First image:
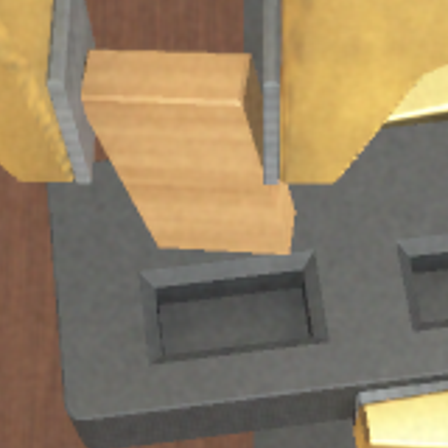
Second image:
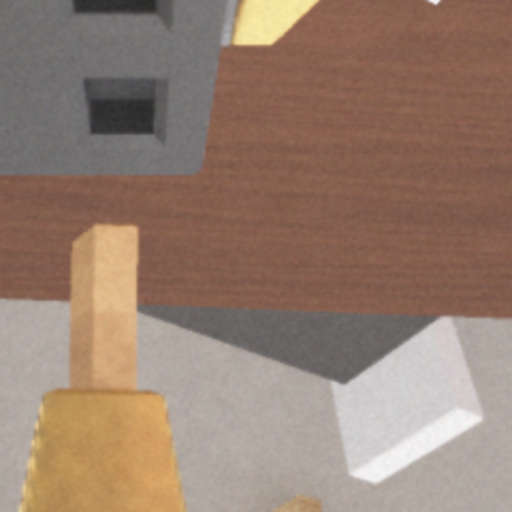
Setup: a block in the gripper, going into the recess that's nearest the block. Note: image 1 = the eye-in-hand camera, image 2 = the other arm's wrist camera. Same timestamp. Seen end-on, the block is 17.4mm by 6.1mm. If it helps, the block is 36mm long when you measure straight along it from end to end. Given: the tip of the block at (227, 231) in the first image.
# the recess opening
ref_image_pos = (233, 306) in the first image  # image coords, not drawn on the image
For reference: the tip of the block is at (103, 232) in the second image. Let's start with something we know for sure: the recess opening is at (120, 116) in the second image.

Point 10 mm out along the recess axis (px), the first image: (231, 277)
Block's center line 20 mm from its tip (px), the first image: (195, 155)
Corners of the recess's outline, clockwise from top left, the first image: (153, 282), (303, 263), (313, 331), (161, 350)
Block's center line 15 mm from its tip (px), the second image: (101, 333)
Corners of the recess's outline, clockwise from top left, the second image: (81, 84), (155, 84), (153, 144), (90, 144)
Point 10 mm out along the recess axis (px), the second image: (119, 175)
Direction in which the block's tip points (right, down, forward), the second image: [0.00, -0.97, 0.23]
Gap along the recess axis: 19.3 mm
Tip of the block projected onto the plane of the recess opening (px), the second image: (105, 116)
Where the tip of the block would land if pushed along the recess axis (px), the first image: (231, 291)

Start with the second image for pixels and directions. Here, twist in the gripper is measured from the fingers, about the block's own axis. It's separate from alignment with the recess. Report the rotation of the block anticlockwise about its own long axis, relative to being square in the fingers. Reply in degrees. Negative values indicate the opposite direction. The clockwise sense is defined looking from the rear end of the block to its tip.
-7.2

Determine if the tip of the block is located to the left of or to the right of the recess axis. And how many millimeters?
Left, 2.4 mm

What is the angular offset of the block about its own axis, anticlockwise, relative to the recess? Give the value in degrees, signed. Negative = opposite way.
-15.3

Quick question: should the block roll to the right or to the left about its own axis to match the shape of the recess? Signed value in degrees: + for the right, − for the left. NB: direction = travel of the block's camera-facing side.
-15.3

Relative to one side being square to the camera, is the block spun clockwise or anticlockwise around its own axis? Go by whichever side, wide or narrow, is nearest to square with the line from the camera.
Clockwise

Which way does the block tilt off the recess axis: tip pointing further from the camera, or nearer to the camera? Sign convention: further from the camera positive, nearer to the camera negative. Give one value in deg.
-8.6

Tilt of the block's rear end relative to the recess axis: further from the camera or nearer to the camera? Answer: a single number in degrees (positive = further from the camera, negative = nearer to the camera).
8.6
